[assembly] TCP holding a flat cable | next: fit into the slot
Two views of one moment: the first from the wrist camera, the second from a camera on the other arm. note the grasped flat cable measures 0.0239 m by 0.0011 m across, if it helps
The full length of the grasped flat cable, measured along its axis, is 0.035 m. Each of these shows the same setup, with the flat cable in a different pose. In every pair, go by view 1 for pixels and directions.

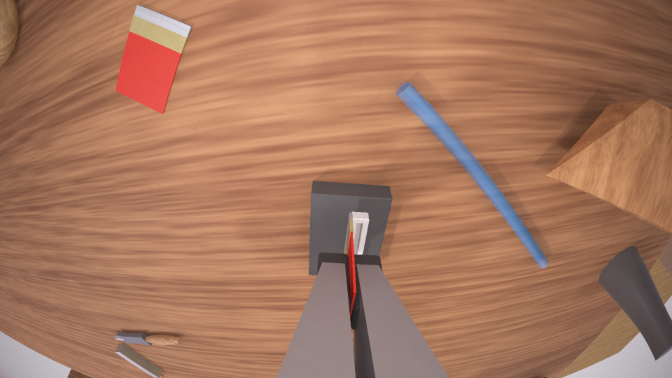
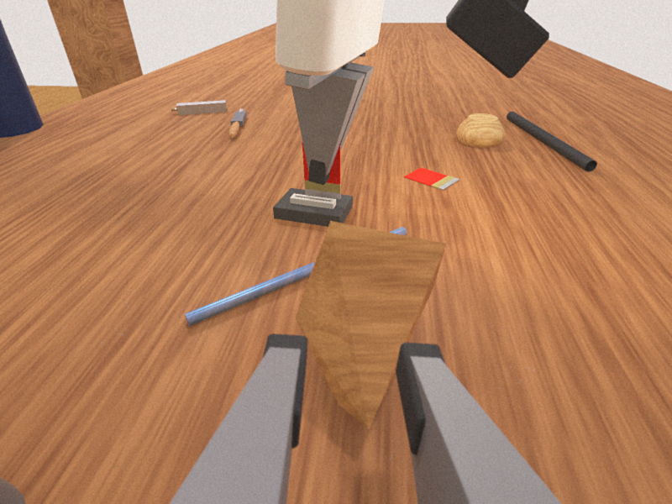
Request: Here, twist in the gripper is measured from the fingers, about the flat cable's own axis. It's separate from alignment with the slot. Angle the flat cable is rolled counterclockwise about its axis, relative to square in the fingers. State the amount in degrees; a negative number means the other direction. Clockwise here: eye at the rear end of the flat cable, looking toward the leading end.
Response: 0

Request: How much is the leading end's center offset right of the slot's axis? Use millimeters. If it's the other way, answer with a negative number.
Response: -3

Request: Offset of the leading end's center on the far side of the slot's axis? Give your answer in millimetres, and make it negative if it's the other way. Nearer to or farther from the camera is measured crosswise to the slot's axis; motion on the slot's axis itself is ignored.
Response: -6

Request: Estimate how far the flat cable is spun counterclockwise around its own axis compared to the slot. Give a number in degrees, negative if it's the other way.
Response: 0

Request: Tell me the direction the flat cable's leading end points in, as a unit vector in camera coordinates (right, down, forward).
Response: [0.01, -0.56, 0.83]

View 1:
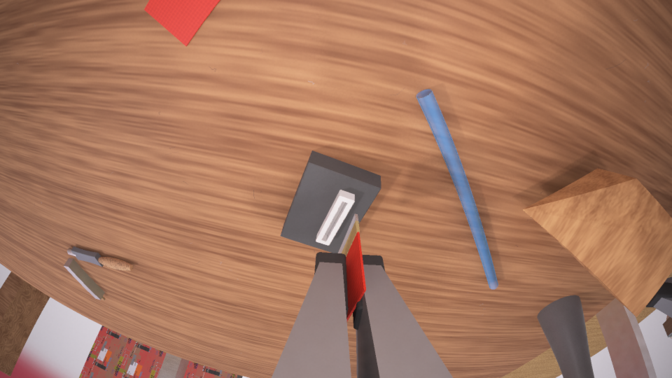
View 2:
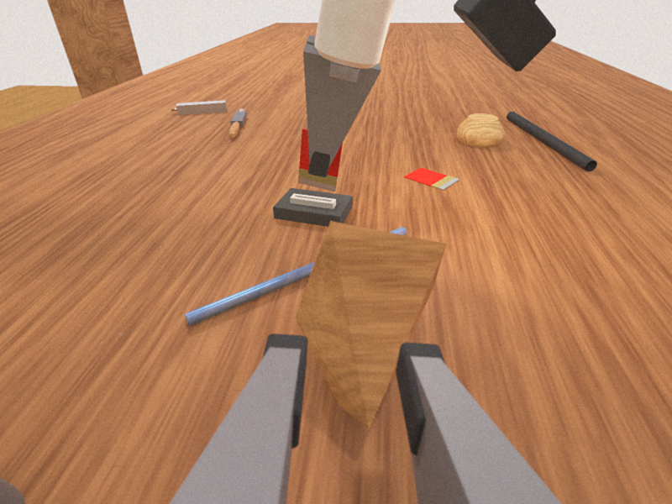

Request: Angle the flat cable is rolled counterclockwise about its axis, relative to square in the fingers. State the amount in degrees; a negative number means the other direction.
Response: -13

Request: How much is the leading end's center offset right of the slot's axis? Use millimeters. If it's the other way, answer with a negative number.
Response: 5

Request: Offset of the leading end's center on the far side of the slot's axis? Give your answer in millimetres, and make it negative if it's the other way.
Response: -3

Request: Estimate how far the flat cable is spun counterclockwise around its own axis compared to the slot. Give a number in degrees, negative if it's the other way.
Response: 4

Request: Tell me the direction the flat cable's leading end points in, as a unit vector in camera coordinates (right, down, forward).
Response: [-0.02, -0.52, 0.85]

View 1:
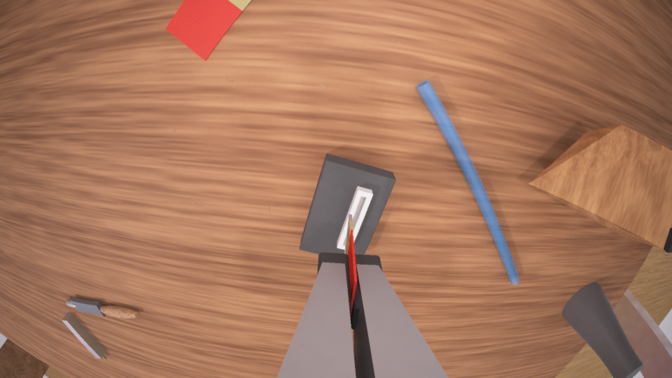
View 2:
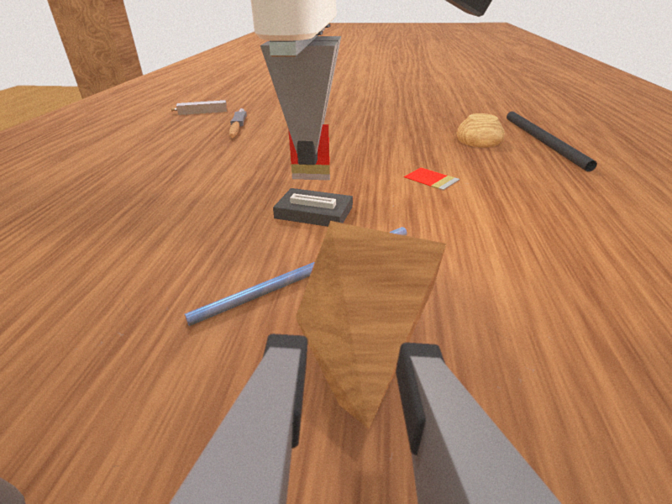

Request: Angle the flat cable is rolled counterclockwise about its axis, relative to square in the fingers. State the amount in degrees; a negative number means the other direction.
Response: 0

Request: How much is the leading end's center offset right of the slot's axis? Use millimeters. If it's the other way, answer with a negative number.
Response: -3

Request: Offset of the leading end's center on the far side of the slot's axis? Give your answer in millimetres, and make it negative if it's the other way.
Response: 1

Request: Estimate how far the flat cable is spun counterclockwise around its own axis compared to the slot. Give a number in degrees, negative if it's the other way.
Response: 12

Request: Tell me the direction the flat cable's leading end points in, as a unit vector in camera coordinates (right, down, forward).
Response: [0.00, -0.44, 0.90]

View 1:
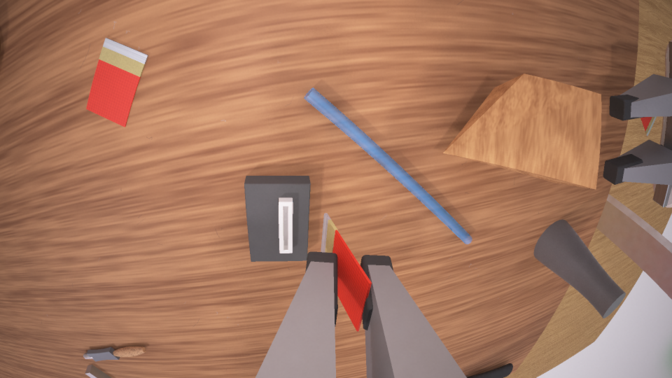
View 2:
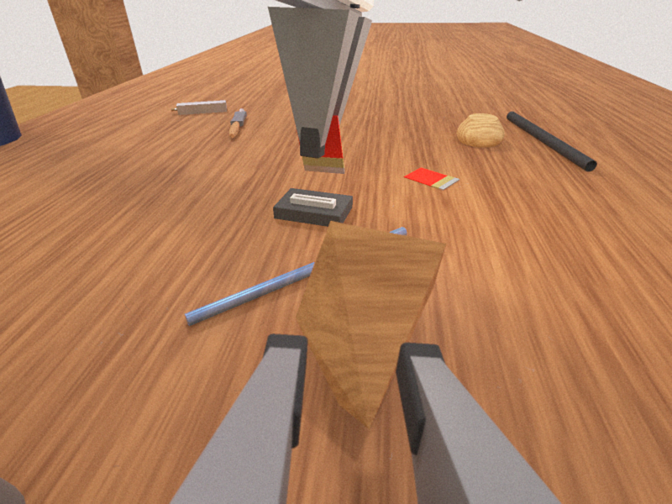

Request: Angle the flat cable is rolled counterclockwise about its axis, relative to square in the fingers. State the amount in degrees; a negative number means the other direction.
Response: -1

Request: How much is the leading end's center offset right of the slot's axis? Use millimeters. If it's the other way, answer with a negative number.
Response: 15

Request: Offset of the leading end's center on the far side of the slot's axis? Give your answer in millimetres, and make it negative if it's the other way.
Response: -12

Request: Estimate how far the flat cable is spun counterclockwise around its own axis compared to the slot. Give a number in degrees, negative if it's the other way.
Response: 0

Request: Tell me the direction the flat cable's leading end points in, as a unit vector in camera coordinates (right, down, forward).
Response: [-0.38, -0.49, 0.79]

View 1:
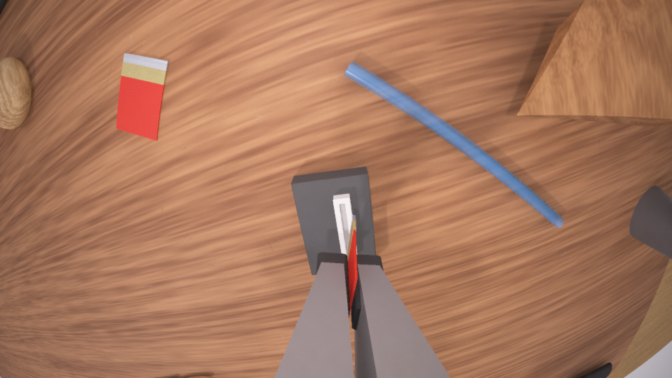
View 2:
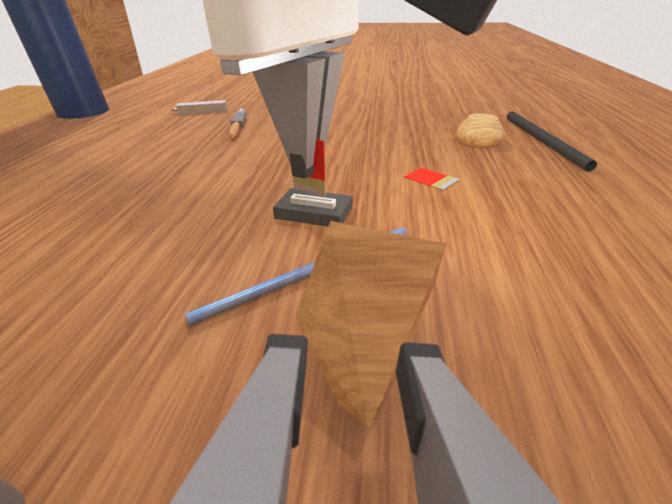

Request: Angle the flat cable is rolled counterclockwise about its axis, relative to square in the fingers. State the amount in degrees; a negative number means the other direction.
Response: -2

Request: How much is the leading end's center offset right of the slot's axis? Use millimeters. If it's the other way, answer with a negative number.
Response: 1

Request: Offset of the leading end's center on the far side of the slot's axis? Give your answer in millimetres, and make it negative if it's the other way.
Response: 2

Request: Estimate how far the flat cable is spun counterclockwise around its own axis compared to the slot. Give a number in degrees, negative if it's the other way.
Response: -15

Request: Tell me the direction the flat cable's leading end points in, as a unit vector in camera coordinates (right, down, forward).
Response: [0.03, -0.41, 0.91]

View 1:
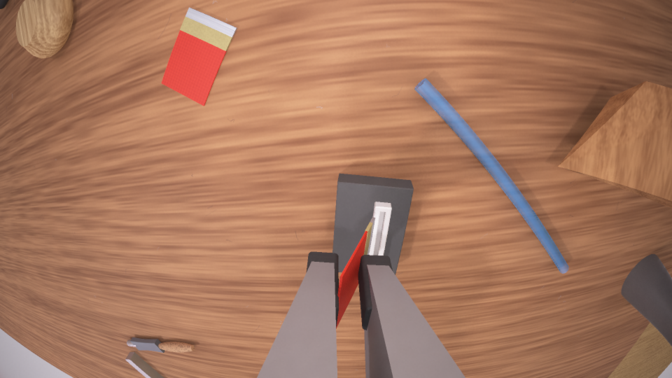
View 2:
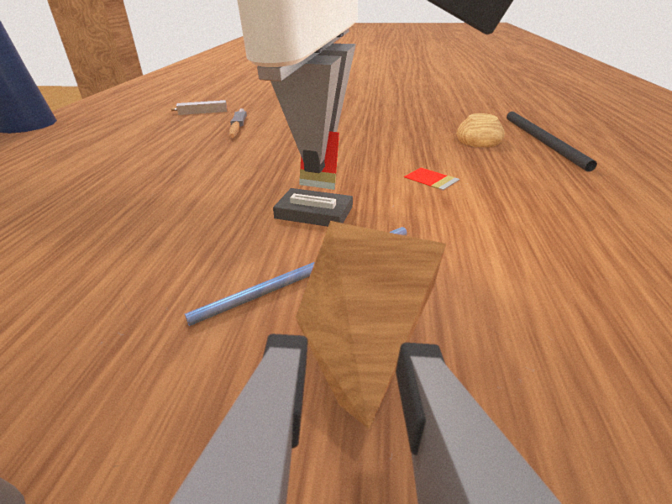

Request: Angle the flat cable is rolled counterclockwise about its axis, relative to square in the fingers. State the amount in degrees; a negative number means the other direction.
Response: 0

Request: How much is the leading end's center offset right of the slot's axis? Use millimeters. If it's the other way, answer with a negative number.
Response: -4

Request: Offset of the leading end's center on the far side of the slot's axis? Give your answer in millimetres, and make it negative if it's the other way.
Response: -2

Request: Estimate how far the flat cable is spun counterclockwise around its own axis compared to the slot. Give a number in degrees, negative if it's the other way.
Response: -1

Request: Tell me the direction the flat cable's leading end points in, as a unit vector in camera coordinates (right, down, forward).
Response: [0.35, -0.38, 0.85]
